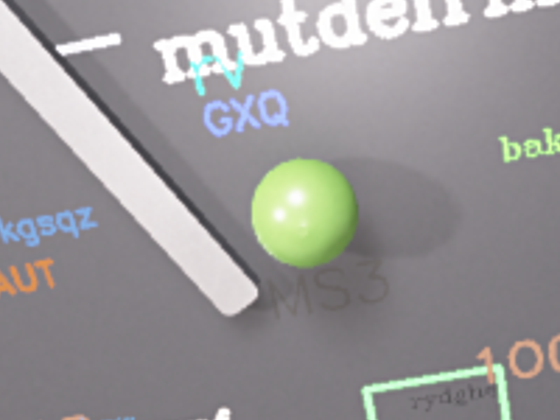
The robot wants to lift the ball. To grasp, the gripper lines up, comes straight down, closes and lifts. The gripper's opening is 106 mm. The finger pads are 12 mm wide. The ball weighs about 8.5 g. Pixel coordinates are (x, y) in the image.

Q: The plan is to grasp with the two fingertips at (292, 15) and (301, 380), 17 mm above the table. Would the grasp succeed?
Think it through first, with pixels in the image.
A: Way in: clear.
The fingers overlap it by 13 mm from their tips.
Width at the pads: 28 mm
Once gripped, the pads press on it about 10° from head-on.
Weight: about 8.5 g
Center of mass: (305, 213), 2 mm horizontally from the middle of where it's gripped
The pads can hold that.
Answer: Yes
